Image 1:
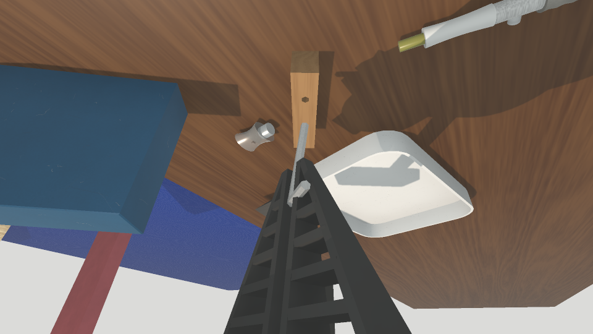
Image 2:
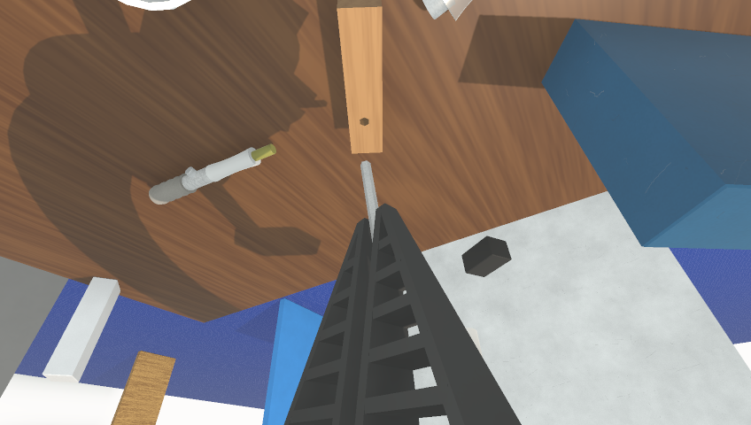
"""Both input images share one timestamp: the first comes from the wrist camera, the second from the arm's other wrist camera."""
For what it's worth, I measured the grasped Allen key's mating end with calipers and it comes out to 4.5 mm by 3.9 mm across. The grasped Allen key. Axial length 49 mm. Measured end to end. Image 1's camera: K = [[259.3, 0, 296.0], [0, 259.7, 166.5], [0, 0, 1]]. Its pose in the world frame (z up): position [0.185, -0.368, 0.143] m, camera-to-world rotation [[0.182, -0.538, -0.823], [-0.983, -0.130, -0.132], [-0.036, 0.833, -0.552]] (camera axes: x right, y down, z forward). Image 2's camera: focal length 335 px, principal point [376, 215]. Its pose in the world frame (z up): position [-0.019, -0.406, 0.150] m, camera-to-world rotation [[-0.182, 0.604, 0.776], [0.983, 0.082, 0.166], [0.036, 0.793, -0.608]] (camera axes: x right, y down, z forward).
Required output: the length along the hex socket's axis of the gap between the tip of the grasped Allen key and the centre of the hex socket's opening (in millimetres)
24.2 mm
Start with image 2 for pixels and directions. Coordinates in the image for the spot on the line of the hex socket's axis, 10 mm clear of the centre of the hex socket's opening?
[364, 135]
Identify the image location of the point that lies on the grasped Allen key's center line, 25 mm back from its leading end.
[372, 209]
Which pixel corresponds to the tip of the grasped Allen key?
[365, 163]
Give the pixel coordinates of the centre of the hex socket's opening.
[364, 121]
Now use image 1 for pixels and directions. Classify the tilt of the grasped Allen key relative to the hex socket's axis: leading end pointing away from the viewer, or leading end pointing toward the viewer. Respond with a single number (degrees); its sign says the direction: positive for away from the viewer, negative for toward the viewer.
0.8
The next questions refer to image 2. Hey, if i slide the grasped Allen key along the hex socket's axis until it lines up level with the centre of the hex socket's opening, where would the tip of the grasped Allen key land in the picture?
[364, 128]
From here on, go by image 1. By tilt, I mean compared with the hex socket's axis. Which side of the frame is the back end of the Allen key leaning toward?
Left
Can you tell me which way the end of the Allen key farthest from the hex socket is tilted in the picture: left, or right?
Left
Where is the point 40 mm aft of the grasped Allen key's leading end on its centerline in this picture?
[294, 187]
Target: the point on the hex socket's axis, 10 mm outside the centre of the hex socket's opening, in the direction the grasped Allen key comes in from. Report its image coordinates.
[305, 111]
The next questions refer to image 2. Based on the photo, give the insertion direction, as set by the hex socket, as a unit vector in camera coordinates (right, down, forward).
[-0.04, -0.79, 0.61]
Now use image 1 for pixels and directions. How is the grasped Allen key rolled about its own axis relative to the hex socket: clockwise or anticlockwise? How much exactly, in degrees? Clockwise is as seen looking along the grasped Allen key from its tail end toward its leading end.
Can't tell exactly from this view: probably between 44.0° clockwise and 14.0° clockwise. I'd look again from closer, or from another side.
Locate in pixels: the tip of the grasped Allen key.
[304, 124]
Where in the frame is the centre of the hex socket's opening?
[305, 99]
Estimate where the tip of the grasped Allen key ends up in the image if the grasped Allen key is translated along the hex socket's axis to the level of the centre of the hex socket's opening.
[305, 95]
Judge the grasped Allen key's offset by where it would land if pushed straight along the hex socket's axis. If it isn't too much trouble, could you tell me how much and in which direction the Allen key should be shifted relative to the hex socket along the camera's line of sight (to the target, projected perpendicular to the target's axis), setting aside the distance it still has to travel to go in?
3.7 mm away from the camera
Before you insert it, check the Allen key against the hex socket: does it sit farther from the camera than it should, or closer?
Closer
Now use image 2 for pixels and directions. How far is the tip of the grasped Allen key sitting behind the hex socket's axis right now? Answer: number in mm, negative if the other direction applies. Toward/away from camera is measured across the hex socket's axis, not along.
3.7
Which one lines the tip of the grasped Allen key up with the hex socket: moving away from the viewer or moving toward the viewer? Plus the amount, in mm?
Toward, 3.7 mm
